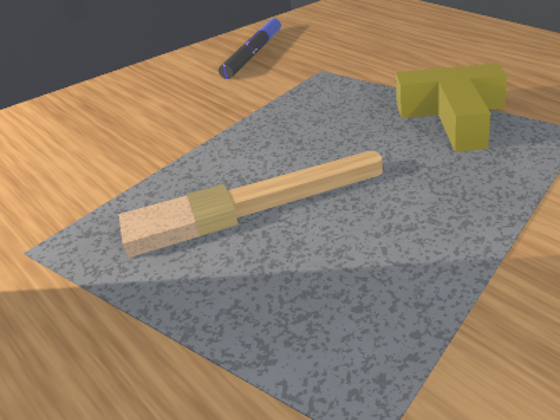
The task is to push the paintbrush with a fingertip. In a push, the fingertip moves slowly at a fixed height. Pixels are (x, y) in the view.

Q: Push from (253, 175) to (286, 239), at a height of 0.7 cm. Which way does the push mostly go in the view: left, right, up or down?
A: down

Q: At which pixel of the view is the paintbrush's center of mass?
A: (242, 200)

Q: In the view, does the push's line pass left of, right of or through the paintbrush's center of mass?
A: Right of it

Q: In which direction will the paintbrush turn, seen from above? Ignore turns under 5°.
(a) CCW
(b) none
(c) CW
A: c
